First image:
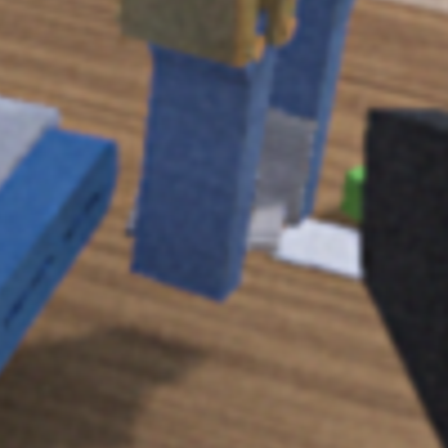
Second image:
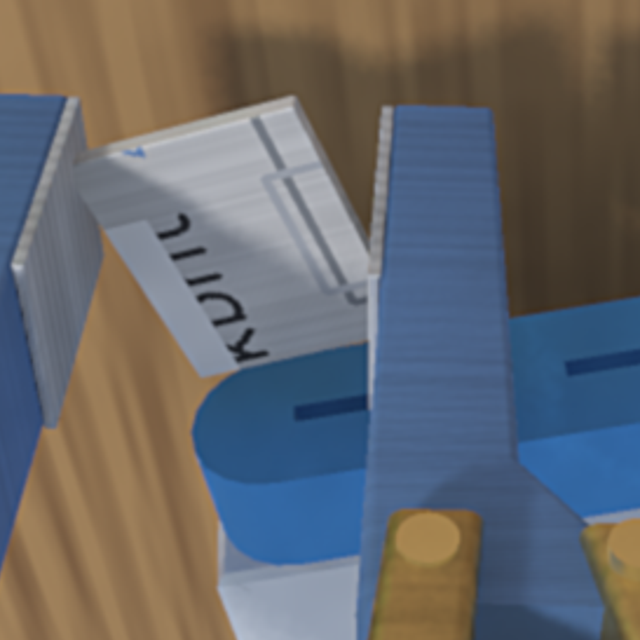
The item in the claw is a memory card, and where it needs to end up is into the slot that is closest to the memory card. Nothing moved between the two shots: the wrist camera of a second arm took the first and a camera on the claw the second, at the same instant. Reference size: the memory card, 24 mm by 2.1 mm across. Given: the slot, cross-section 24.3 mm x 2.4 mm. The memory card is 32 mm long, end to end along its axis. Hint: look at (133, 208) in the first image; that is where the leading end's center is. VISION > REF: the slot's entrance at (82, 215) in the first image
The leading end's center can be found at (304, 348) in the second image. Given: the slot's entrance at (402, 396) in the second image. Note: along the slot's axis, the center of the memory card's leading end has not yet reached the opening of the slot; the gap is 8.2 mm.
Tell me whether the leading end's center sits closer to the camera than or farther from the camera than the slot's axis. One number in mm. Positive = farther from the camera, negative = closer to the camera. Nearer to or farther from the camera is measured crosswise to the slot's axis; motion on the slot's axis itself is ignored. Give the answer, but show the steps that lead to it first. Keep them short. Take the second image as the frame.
The second image: leading end at (304, 348), slot at (402, 396)
The first image: leading end at (133, 208), slot at (82, 215)
Let g be the gap along the axis, d the offset away from the second image's camera, and s the offset to the right in the second image
s ≈ -9.1 mm
In the second image it looks 7.5 mm out along the axis: 0.7 g + 0.72 d + 0.03 s = 7.5
In the first image it looks 10.3 mm out along the axis: 0.96 g + 0.18 d - 0.21 s = 10.3
Solving: g = 8.2 mm, d = 2.8 mm
So: 2.8
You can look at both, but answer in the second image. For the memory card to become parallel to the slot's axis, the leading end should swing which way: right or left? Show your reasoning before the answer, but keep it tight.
Leading end at (304, 348)
30 mm back along its center line: (186, 146)
If it were straight, that would be at (242, 130)
The difference has a component of 58.2 px left
At about 10.46 px/mm, that's 58.2 / 10.46 = 5.6 mm
Its rear end leans asin(5.6 / 30) = 11° that way, so its leading end points right
So: Left
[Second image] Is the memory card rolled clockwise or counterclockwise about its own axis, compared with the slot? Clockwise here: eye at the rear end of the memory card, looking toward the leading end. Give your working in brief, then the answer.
Across its leading end, its midline runs from (202, 371) to (408, 325)
Matched to the slot, that would run from (202, 380) to (408, 316)
So it's rolled about 6° clockwise
So: Clockwise
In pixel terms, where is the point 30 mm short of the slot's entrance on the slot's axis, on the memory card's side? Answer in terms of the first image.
(220, 246)
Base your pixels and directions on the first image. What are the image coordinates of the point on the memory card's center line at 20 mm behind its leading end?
(226, 218)
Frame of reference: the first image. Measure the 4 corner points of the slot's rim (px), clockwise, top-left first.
(101, 183), (101, 193), (61, 249), (61, 239)
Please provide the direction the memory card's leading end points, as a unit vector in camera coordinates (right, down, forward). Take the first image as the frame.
[-0.99, -0.10, 0.10]
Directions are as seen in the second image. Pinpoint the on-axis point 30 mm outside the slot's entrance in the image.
(354, 189)
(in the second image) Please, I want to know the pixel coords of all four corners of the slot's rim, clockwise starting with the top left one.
(294, 406), (509, 370), (511, 385), (294, 421)
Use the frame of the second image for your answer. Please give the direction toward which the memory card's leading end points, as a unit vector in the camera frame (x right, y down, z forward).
[0.31, 0.68, 0.66]
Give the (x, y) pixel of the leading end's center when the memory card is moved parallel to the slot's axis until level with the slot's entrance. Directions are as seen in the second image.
(318, 399)
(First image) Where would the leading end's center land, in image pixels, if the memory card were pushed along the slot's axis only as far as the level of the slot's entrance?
(97, 200)
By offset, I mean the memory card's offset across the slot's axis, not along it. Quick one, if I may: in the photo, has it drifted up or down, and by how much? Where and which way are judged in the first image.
Up, 3.8 mm
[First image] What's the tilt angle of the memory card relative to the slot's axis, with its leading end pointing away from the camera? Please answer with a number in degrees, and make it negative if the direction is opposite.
-9
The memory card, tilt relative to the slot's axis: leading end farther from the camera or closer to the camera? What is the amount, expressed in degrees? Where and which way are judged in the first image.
9° closer
